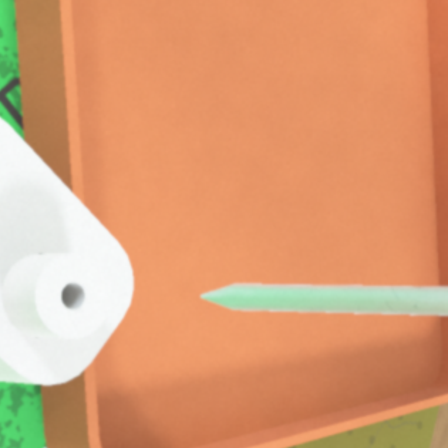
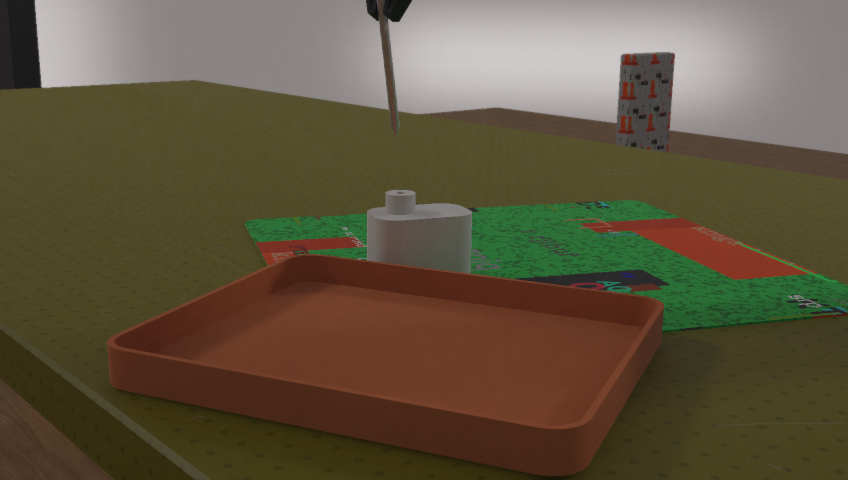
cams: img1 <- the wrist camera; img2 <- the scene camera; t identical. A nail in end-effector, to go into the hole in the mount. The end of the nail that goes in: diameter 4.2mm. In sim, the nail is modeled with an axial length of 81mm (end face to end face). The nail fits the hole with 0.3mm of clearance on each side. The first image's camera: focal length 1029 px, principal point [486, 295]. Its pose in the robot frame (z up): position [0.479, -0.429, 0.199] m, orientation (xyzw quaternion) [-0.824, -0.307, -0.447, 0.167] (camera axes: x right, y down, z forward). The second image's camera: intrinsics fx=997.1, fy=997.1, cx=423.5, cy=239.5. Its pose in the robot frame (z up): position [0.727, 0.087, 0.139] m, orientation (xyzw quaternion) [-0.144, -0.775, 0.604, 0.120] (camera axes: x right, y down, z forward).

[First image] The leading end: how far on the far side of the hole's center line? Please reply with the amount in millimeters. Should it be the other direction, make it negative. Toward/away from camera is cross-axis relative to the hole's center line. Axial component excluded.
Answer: +4.0
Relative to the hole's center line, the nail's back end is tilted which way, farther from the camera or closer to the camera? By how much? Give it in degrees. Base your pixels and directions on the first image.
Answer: 12° farther
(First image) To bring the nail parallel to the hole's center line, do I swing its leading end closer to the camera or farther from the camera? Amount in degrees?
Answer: 12° farther
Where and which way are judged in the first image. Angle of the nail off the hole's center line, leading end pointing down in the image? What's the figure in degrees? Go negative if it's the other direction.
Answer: -1
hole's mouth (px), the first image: [74, 295]
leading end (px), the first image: [201, 296]
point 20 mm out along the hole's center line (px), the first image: [152, 295]
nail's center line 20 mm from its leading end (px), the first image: [310, 298]
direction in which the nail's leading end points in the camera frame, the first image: [-0.93, -0.02, 0.36]
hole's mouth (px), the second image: [400, 192]
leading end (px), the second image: [396, 138]
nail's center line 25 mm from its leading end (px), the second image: [390, 87]
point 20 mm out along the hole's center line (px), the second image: [400, 151]
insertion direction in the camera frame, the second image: [-0.01, 0.97, 0.24]
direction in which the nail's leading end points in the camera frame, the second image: [0.10, 0.91, 0.40]
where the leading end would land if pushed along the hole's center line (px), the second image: [396, 194]
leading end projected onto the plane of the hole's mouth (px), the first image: [94, 296]
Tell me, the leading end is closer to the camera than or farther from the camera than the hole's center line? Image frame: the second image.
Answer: closer
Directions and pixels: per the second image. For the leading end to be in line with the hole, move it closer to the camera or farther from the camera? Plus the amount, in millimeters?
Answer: 3.5 mm farther
